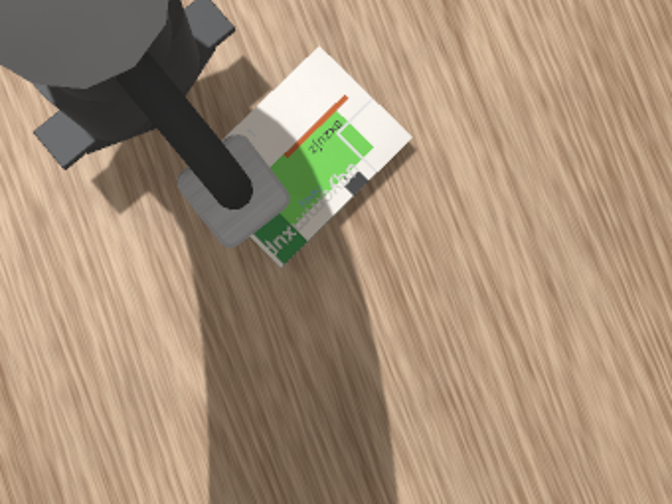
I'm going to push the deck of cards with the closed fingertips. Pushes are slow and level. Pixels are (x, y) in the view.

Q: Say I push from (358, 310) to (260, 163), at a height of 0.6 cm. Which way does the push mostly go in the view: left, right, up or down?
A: up

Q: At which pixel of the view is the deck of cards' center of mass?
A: (299, 158)

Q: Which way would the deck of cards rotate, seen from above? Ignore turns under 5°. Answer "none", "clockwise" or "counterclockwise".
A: clockwise
